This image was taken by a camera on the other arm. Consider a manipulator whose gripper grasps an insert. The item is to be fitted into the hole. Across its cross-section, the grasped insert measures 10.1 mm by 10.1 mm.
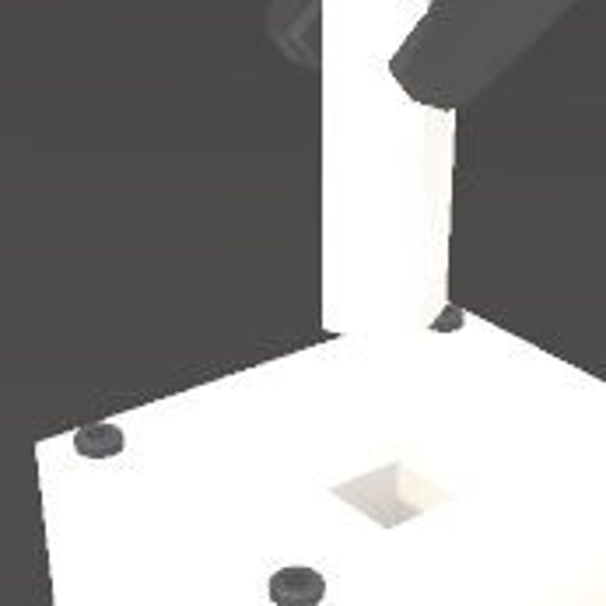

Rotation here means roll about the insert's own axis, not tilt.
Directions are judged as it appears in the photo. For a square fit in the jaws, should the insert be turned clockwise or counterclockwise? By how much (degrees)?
29.1° clockwise

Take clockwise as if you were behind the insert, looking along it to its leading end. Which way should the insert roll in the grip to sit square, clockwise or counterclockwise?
Clockwise

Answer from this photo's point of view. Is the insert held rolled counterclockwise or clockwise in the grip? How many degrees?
29.1° counterclockwise

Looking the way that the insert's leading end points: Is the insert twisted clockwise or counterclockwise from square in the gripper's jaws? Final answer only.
Counterclockwise
